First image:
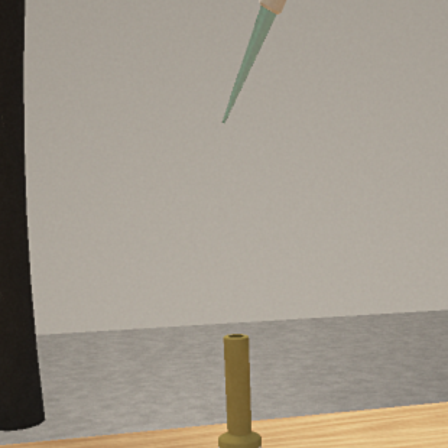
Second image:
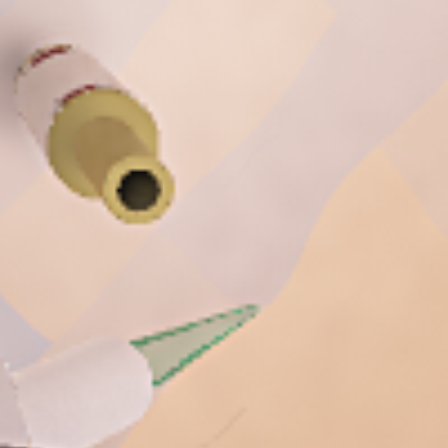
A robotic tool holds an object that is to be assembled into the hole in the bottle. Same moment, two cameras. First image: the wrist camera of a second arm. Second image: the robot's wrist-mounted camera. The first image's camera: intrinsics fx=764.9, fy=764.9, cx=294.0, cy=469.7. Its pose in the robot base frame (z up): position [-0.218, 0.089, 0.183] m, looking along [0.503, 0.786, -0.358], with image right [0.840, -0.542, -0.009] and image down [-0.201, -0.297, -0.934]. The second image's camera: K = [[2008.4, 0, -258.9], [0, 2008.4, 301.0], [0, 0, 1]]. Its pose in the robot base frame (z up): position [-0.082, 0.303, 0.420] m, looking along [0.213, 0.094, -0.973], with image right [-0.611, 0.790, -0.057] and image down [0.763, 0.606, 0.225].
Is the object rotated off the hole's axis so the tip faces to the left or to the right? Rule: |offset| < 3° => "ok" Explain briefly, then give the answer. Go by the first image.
Tip at (223, 122)
30 mm back along its center line: (256, 40)
If it were straight, that would be at (219, 31)
The difference has a component of 35.9 px to the right
At about 2.79 px/mm, that's 35.9 / 2.79 = 12.9 mm
Its back end leans asin(12.9 / 30) = 25° that way, so its tip points to the left
So: Left
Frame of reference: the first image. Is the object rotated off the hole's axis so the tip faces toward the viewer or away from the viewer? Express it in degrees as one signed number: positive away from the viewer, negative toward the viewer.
+15
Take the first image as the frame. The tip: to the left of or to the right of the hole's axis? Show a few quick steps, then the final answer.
Tip at (223, 122), hole at (236, 336)
Gap along the axis ≈ 80.8 mm
Pushed straight in, it lands at (231, 336)
Its miss has a component of 4.5 px to the left
Scale that way ≈ 2.42 px/mm
Offset = 4.5 / 2.42 = 1.9 mm
So: Left
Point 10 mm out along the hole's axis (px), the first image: (235, 311)
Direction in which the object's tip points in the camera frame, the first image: [-0.44, 0.75, 0.49]
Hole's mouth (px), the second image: (138, 190)
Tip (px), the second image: (254, 309)
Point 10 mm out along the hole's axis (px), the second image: (148, 202)
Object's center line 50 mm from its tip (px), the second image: (72, 400)
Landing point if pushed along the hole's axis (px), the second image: (150, 185)
